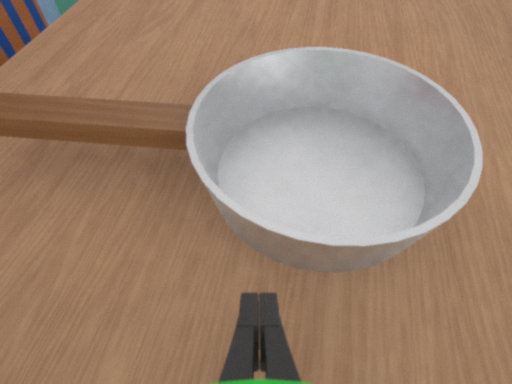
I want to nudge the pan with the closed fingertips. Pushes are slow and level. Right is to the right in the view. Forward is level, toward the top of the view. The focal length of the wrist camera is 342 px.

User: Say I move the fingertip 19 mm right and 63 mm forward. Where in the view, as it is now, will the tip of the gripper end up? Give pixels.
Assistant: (296, 183)

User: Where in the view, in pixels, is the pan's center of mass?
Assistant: (305, 156)

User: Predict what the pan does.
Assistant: It slides along with almost no turn.

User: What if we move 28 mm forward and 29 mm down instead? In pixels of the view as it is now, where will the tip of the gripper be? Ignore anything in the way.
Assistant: (258, 275)

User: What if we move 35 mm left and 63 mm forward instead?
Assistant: (187, 185)

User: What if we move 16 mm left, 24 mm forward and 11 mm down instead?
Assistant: (223, 267)

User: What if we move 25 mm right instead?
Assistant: (326, 313)
